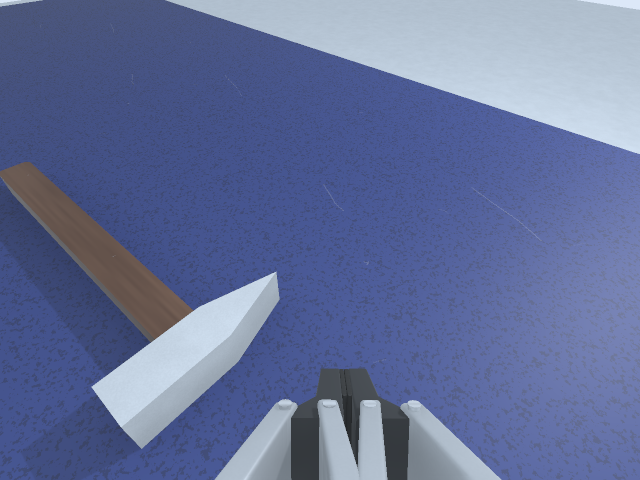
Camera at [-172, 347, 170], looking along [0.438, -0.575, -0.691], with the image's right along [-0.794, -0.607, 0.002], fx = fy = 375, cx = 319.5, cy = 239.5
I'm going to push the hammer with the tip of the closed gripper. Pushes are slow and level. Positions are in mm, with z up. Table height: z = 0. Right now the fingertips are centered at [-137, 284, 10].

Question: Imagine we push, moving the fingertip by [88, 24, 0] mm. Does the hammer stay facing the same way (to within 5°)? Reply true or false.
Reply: false
